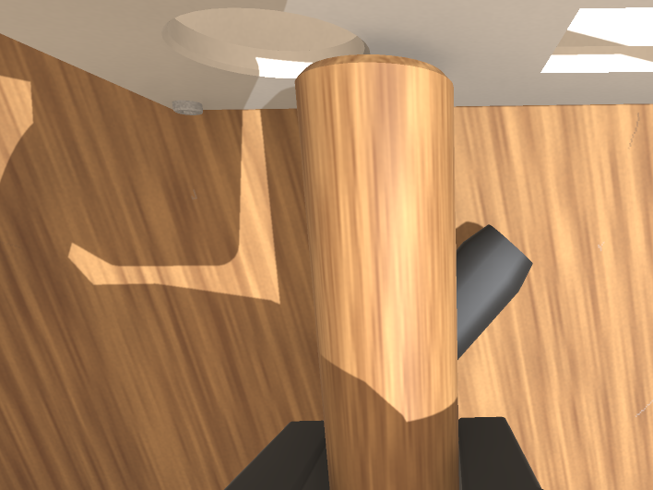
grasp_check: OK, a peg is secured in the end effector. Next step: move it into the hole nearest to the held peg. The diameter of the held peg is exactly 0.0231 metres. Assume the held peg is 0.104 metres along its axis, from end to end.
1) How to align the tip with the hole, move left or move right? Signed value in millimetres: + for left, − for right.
14

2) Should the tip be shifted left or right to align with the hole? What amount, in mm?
14 mm left

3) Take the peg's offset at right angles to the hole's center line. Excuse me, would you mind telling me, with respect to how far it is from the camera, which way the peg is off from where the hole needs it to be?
Too far from the camera

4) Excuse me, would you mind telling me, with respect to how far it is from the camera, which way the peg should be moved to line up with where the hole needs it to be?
Nearer the camera
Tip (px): (375, 78)
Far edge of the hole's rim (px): (282, 76)
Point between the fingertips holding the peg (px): (400, 472)
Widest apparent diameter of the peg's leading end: 140 px
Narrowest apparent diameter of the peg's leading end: 42 px
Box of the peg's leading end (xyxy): [303, 54, 443, 96]
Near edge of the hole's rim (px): (258, 11)
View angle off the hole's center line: 73°
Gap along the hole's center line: 2 mm
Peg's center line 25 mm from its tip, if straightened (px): (383, 250)
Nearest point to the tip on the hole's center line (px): (274, 68)
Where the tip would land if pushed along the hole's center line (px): (374, 61)
